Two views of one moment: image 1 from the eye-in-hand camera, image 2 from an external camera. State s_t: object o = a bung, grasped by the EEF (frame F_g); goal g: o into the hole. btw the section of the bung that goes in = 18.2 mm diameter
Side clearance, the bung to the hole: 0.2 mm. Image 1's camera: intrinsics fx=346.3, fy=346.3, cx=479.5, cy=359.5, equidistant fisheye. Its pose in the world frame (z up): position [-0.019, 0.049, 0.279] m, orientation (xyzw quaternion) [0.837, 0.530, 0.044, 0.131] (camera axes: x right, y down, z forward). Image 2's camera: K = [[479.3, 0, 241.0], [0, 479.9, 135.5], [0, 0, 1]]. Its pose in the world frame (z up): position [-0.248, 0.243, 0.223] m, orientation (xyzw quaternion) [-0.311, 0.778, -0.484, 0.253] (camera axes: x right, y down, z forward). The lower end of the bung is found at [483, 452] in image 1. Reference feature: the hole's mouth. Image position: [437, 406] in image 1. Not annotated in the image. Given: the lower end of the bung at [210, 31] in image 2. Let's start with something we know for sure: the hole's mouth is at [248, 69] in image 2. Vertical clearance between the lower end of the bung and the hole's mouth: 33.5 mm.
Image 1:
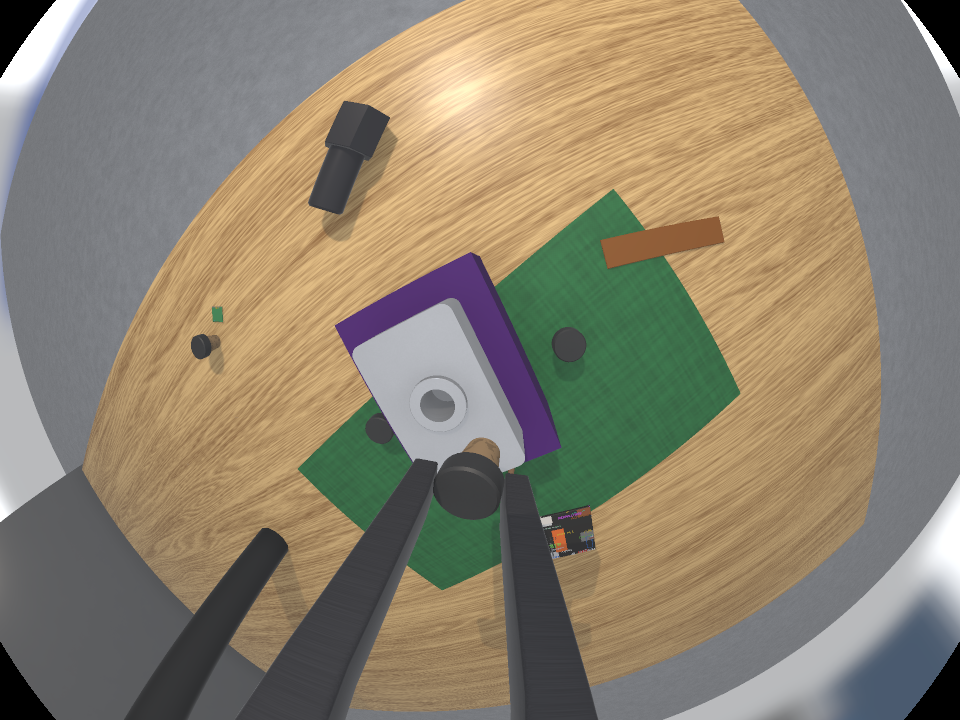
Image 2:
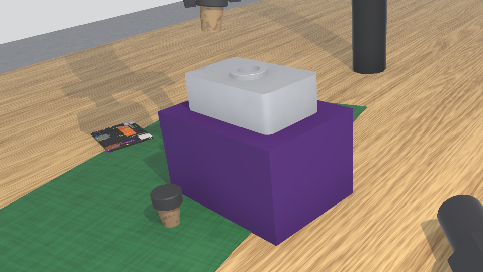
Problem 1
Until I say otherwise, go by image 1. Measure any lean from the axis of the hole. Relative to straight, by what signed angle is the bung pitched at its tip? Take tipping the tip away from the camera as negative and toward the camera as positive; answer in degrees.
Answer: +5°
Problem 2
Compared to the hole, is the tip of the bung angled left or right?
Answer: Right.
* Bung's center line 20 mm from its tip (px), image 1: [472, 479]
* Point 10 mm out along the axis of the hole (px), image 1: [433, 413]
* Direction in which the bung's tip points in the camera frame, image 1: [0.23, -0.30, 0.93]
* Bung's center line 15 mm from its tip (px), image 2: [211, 11]
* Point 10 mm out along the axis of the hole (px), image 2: [247, 57]
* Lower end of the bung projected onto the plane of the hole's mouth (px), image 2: [215, 72]
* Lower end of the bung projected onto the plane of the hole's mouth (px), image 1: [487, 419]
